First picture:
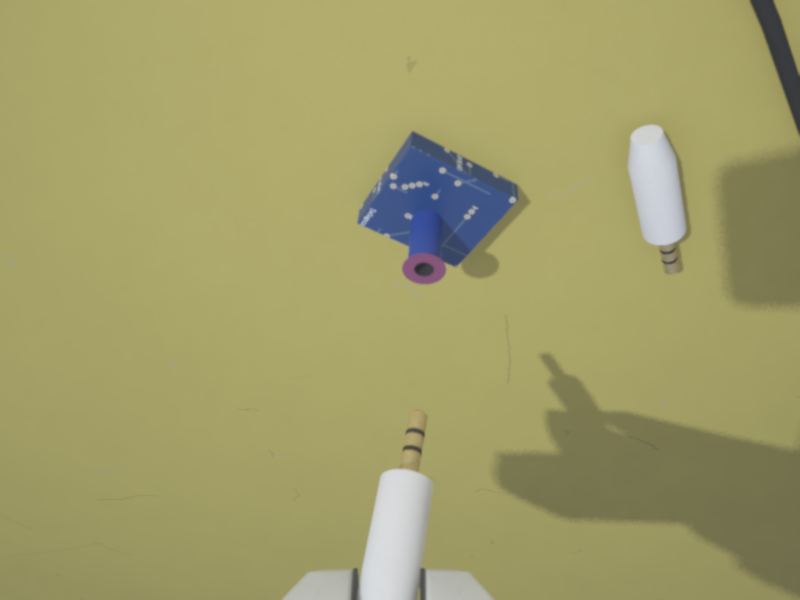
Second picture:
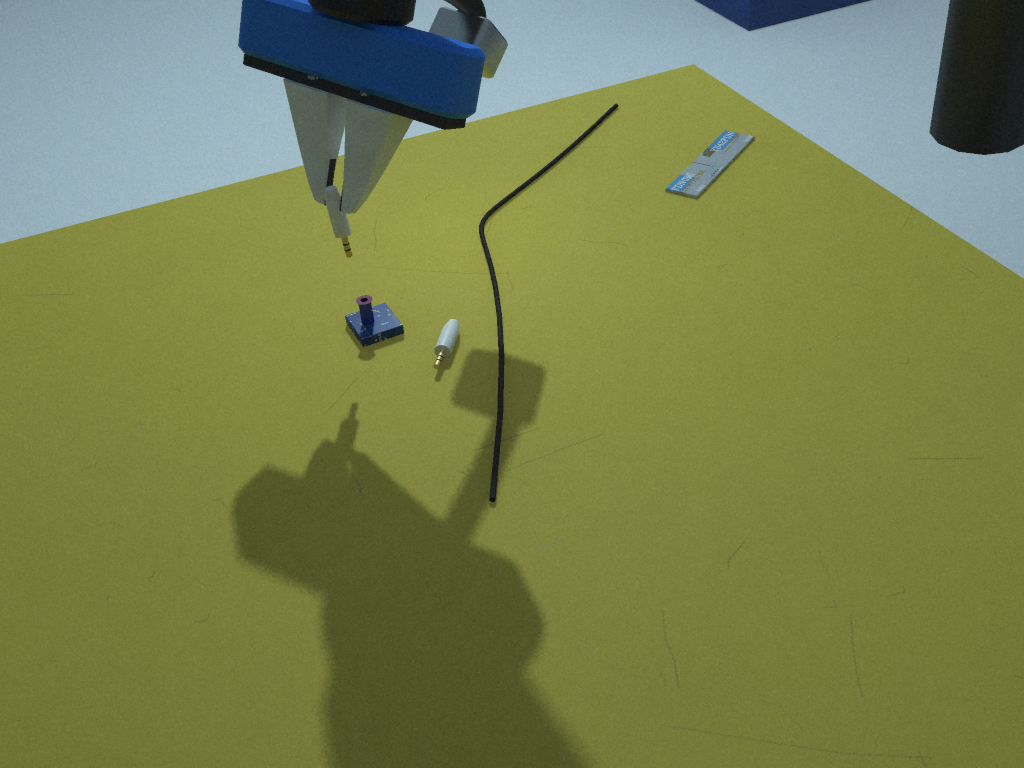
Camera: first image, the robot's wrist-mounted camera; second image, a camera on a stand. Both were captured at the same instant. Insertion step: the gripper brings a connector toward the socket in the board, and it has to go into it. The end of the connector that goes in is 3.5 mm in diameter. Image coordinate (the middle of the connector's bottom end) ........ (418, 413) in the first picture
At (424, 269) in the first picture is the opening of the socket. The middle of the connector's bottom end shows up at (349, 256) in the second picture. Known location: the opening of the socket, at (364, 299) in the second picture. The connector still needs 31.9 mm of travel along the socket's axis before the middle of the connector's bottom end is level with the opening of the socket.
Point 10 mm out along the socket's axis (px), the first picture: (422, 304)
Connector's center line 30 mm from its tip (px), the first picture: (390, 575)
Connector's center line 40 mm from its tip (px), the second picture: (331, 190)
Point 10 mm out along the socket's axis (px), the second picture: (361, 285)
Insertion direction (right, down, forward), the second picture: [0.07, 0.78, 0.62]
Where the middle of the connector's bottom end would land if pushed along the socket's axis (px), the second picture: (358, 305)
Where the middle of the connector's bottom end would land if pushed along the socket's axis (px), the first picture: (425, 287)
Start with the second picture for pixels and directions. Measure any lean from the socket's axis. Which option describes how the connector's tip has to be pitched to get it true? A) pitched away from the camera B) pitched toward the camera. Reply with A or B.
A
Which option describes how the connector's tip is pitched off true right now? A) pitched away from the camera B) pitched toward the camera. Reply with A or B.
B
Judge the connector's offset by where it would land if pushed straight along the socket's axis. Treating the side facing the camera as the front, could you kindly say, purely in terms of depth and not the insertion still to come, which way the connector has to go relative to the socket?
Toward the back
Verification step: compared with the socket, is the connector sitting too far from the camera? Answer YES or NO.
NO
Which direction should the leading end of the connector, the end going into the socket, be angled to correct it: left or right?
left
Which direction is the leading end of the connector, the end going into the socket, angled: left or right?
right
